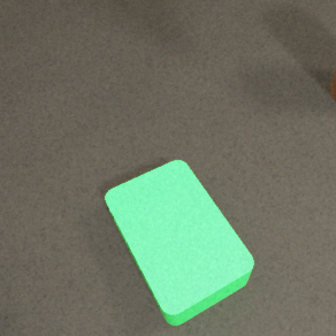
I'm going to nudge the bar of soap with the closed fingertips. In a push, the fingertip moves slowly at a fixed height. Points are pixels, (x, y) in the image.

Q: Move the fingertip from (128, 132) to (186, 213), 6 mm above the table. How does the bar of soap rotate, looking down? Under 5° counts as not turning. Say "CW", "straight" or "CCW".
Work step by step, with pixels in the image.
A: In the image, it goes mostly down.
The center of mass is at (176, 237). Projected to the push's height, it's at (177, 241).
The push's line passes right of the center of mass.
Pushing down, right of the center of mass, turns it clockwise.
Answer: CW
